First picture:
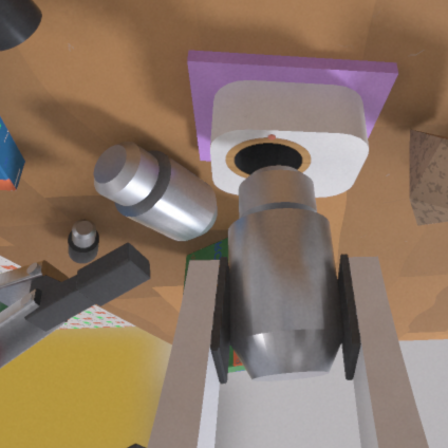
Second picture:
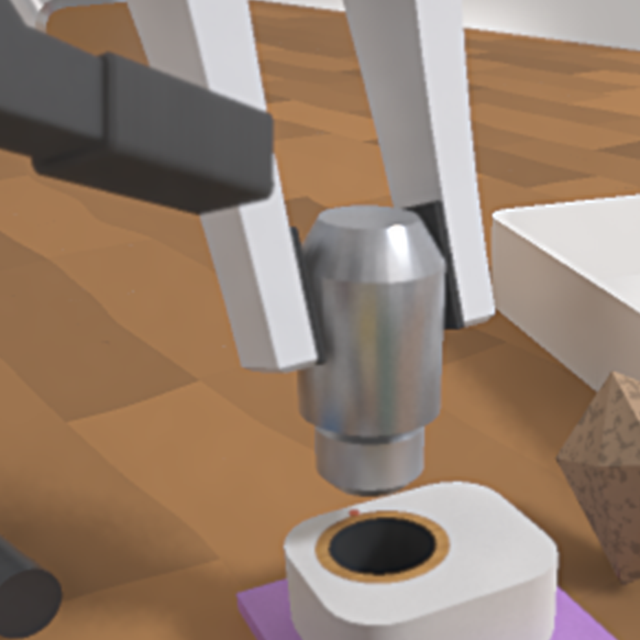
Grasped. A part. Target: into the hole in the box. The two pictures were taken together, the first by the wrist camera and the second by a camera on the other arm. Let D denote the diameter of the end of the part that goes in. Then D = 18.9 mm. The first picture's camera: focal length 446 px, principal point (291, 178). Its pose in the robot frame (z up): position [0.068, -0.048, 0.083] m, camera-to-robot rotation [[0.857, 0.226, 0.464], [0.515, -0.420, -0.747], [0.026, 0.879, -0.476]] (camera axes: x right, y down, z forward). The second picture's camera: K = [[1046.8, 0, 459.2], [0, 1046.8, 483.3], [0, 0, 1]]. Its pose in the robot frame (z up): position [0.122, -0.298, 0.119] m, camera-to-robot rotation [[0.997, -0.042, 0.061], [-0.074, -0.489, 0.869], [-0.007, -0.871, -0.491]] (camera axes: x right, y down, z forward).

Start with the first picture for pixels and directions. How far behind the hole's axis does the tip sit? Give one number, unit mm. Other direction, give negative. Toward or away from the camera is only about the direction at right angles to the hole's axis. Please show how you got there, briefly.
The first picture: tip at (275, 178), hole at (268, 161)
The second picture: tip at (369, 479), hole at (382, 545)
Let g be the gap along the axis, d the offset away from the first picture's camera, and s the offset to the right in the first picture
s ≈ 1.8 mm
In the first picture it looks 4.4 mm out along the axis: 0.86 g + 0.51 d = 4.4
In the second picture it looks 11.7 mm out along the axis: 0.84 g - 0.48 d + 0.25 s = 11.7
Solving: g = 9.3 mm, d = -7.1 mm
Answer: -7.1

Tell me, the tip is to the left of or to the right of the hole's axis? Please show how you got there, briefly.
Tip at (275, 178), hole at (268, 161)
Gap along the axis ≈ 9.4 mm
Pushed straight in, it lands at (275, 147)
Its miss has a component of 6.7 px to the right
Scale that way ≈ 3.7 px/mm
Offset = 6.7 / 3.7 = 1.8 mm
Answer: right

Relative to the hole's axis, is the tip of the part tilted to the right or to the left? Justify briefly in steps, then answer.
Tip at (275, 178)
30 mm back along its center line: (284, 297)
If it were straight, that would be at (276, 297)
The difference has a component of 7.9 px to the right
At about 4.51 px/mm, that's 7.9 / 4.51 = 1.8 mm
Its back end leans asin(1.8 / 30) = 3° that way, so its tip points to the left
Answer: left
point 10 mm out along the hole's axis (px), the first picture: (268, 193)
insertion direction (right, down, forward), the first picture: [-0.03, -0.88, 0.48]
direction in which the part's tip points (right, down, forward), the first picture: [-0.08, -0.87, 0.48]
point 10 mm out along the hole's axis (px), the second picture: (380, 495)
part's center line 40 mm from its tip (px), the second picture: (369, 256)
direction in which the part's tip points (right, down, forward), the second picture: [-0.04, 0.89, 0.46]
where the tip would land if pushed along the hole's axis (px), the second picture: (372, 524)

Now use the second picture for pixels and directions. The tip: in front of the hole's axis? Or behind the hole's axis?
behind

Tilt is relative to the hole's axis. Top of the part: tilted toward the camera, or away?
Away

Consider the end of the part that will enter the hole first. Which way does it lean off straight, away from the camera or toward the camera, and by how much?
Toward the camera, 2°
